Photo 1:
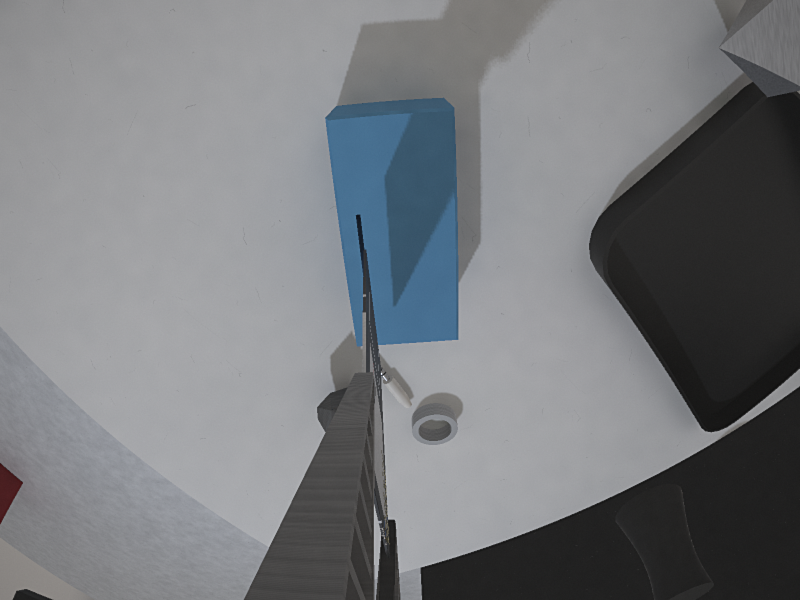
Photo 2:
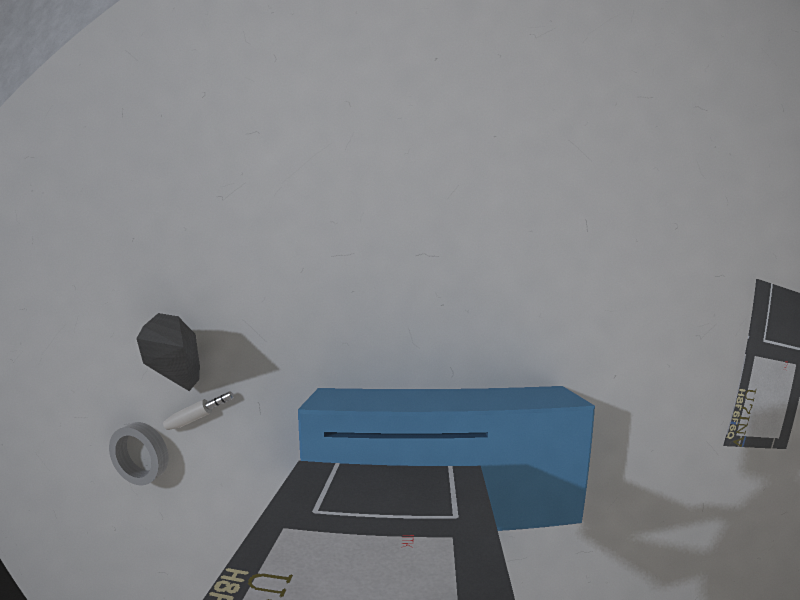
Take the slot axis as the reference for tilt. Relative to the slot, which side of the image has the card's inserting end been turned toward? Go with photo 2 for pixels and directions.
Right

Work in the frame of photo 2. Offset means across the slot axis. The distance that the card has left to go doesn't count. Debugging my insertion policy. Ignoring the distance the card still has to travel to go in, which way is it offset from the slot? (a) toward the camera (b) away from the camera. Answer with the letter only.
b

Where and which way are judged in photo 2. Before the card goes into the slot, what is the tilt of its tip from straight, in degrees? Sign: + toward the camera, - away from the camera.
+2.6°

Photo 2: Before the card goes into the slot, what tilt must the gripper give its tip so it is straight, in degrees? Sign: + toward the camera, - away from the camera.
-2.6°

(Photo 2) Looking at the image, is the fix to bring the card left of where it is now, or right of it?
The fix is to bring it right.
